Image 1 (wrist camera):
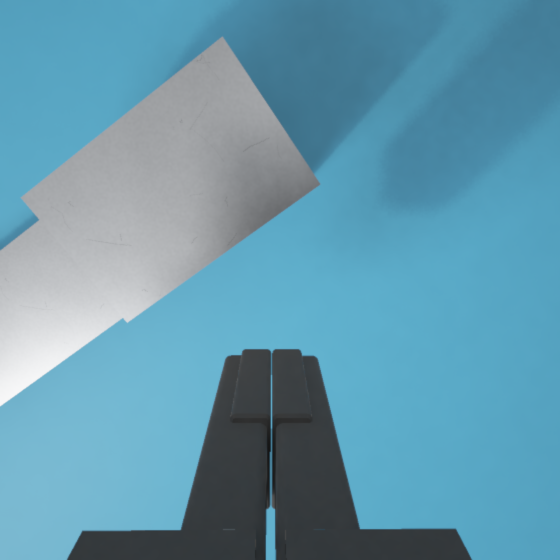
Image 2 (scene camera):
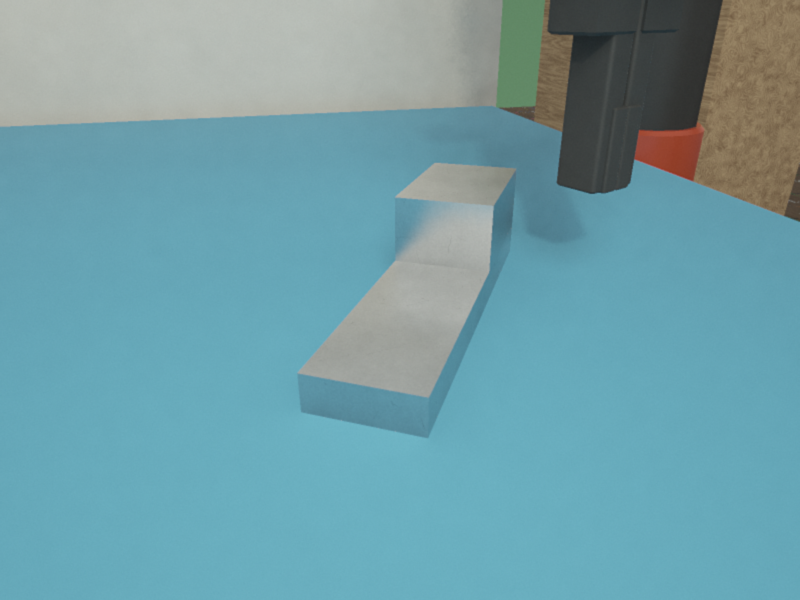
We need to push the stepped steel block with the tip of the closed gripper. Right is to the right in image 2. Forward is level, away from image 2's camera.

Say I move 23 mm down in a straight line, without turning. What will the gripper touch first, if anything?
Nothing
